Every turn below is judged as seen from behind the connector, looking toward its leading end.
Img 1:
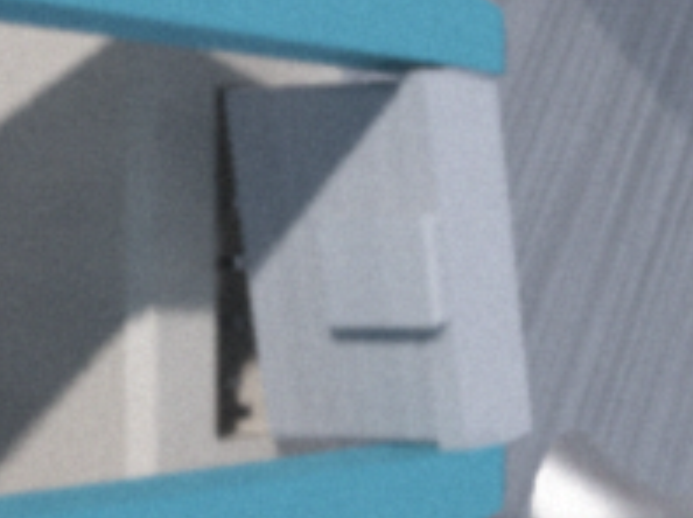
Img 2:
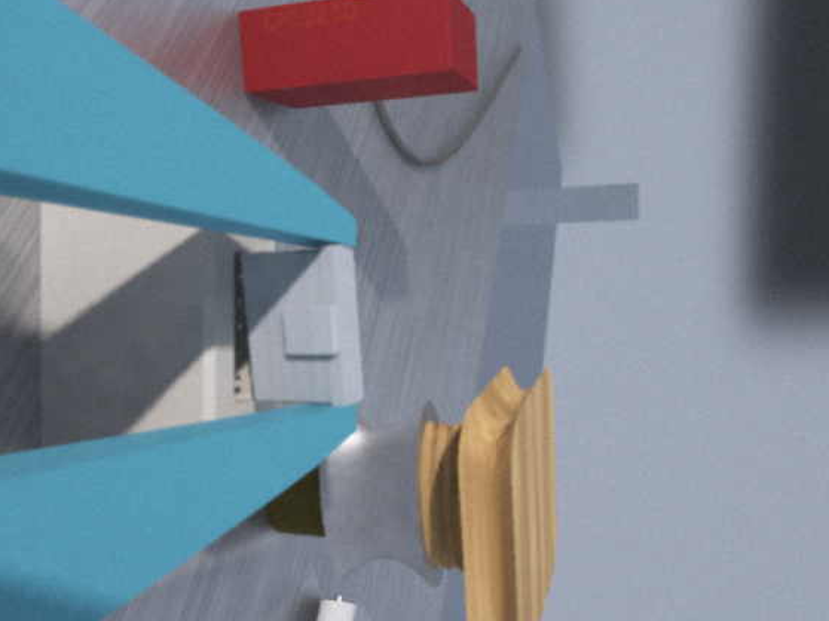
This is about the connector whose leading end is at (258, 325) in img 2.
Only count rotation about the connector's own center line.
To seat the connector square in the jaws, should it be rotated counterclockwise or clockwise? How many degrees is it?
clockwise, 9.5°
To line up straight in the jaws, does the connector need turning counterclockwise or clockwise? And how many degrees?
clockwise, 9.5°
